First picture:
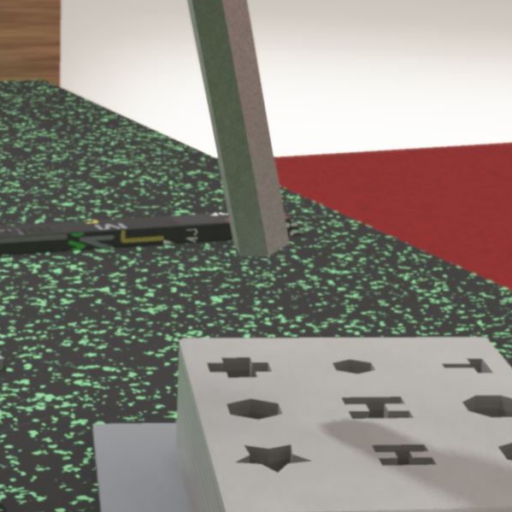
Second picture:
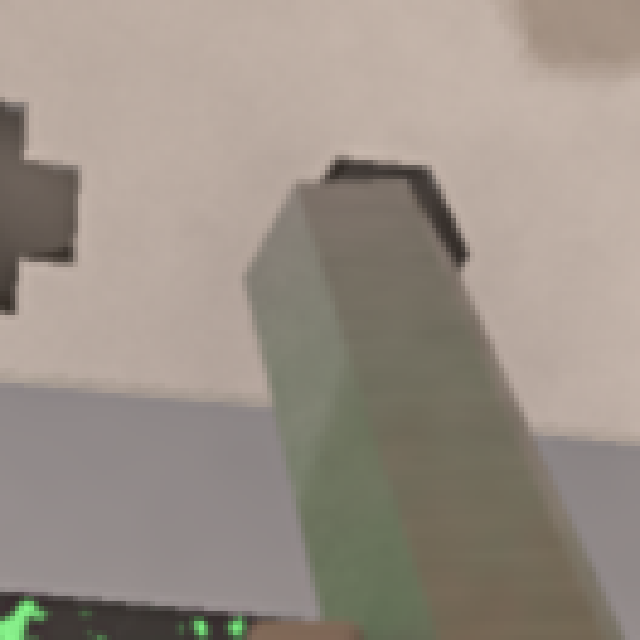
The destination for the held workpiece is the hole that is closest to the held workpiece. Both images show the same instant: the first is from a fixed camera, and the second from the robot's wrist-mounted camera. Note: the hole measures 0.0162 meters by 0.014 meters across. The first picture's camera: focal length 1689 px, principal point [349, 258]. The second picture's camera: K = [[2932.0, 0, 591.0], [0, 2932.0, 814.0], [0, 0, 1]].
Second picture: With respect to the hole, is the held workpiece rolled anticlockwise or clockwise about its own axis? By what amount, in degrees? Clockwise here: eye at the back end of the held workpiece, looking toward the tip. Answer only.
Anticlockwise, 6°
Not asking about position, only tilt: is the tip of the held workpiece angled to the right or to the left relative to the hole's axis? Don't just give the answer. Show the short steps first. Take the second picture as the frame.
Tip at [351, 273]
50 mm back along its center line: [441, 538]
If it were straight, that would be at [291, 319]
The difference has a component of 143.9 px to the right
At about 18.43 px/mm, that's 143.9 / 18.43 = 7.8 mm
Its back end leans asin(7.8 / 50) = 9° that way, so its tip points to the left
=> Left
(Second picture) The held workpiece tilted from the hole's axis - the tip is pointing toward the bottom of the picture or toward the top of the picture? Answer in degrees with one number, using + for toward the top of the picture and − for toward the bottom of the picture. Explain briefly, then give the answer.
Tip at [351, 273]
50 mm back along its center line: [441, 538]
If it were straight, that would be at [291, 319]
The difference has a component of 223.8 px toward the bottom of the picture
At about 18.48 px/mm, that's 223.8 / 18.48 = 12.1 mm
Its back end leans asin(12.1 / 50) = 14° that way, so its tip points toward the top of the picture
=> +14
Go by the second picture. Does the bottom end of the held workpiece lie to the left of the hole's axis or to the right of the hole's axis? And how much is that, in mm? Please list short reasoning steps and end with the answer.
Tip at [351, 273], hole at [376, 245]
Gap along the axis ≈ 45.6 mm
Pushed straight in, it lands at [385, 247]
Its miss has a component of 9.1 px to the right
Scale that way ≈ 11.75 px/mm
Offset = 9.1 / 11.75 = 0.8 mm
=> Right, 0.8 mm
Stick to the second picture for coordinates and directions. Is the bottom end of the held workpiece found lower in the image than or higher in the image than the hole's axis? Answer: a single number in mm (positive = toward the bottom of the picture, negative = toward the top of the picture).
+0.1
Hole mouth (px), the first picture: [254, 408]
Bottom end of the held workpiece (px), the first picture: [261, 244]
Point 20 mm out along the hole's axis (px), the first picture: [257, 337]
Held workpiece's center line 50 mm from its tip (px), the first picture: [228, 64]
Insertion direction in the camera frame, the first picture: [-0.05, 0.97, 0.26]
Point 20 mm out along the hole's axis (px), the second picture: [362, 255]
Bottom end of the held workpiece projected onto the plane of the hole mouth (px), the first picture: [254, 409]
